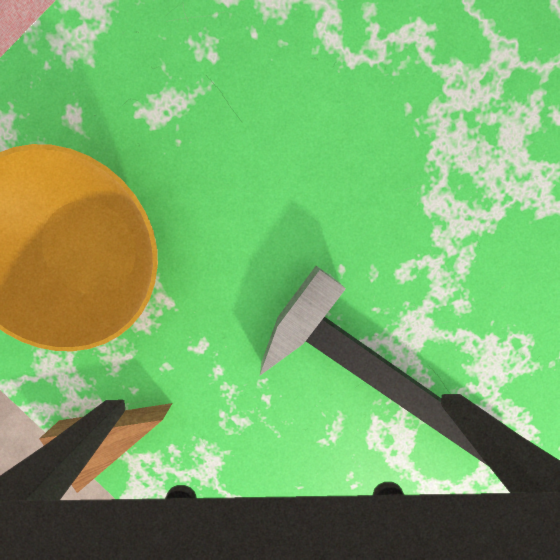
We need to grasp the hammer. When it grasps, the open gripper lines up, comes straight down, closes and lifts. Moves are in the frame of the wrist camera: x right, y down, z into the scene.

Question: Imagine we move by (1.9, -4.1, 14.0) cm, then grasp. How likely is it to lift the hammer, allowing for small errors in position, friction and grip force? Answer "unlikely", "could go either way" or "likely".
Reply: could go either way

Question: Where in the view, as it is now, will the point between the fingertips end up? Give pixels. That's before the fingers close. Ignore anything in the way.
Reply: (306, 278)
